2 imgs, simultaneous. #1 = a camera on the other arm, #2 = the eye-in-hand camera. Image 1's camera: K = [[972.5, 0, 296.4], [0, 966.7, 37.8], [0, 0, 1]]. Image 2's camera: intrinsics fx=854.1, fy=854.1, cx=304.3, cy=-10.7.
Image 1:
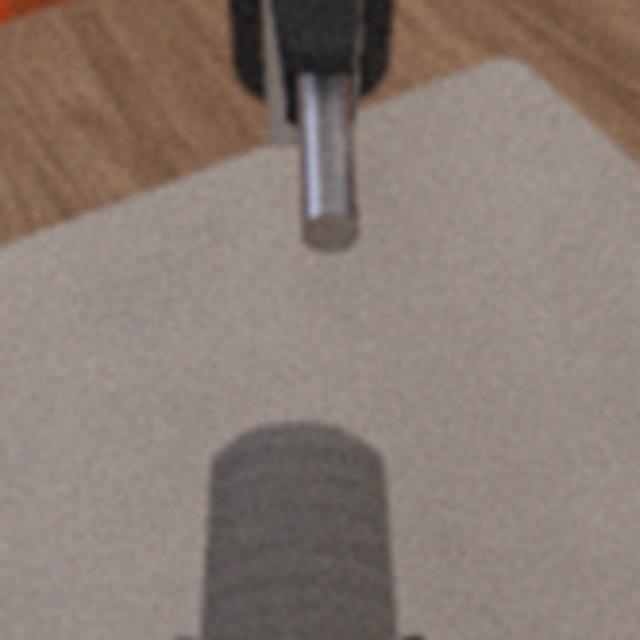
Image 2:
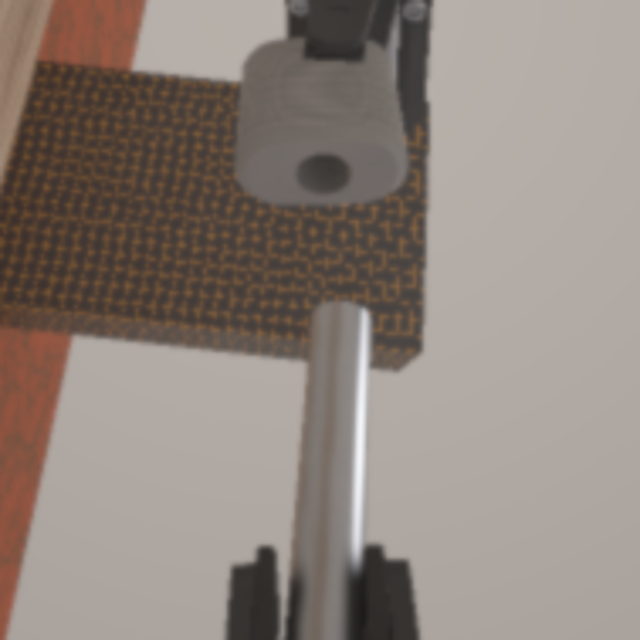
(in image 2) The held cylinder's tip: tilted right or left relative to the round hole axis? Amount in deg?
5° right

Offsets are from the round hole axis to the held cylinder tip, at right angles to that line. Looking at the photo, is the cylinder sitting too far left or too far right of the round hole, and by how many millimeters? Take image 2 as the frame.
Too far right, 1 mm

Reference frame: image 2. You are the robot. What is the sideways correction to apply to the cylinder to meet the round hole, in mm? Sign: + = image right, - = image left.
-1 mm

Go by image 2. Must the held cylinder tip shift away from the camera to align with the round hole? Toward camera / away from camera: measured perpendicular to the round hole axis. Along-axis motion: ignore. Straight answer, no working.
Yes

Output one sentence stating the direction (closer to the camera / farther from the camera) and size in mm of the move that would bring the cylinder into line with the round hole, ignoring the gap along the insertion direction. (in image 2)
Move it 4 mm farther from the camera.
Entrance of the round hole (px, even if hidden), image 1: (296, 477)
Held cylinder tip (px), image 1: (330, 233)
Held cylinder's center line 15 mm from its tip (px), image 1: (326, 141)
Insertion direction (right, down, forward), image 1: [0.01, 0.66, -0.75]
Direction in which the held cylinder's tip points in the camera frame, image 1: [0.00, 0.59, -0.81]
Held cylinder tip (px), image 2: (340, 320)
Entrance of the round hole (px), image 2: (323, 174)
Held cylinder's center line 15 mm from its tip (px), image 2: (333, 457)
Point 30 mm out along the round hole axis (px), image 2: (332, 375)
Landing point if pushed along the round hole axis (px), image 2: (331, 153)
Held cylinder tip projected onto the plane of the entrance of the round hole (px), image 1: (339, 471)
